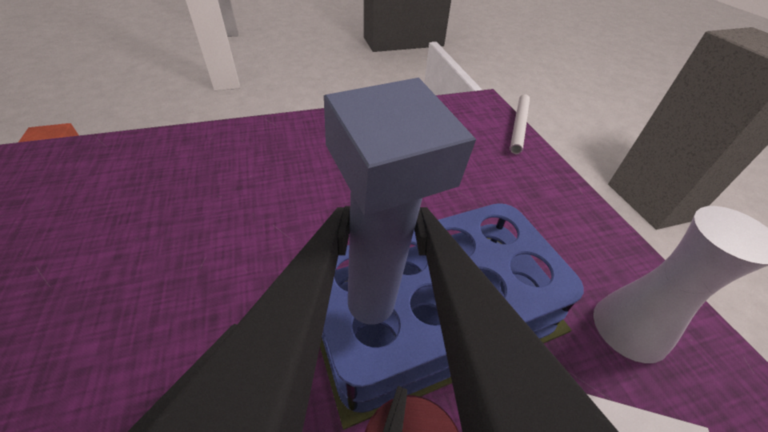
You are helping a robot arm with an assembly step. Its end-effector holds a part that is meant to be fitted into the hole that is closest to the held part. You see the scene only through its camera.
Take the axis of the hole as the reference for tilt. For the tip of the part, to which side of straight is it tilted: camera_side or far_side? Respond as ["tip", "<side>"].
["tip", "far_side"]
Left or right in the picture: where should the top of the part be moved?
Left
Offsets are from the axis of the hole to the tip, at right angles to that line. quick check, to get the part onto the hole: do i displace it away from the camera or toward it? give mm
toward the camera, 3.1 mm
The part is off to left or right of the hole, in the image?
Left
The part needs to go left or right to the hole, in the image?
Right
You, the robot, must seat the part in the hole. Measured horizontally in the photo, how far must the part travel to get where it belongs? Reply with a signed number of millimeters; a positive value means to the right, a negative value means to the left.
+2.7 mm
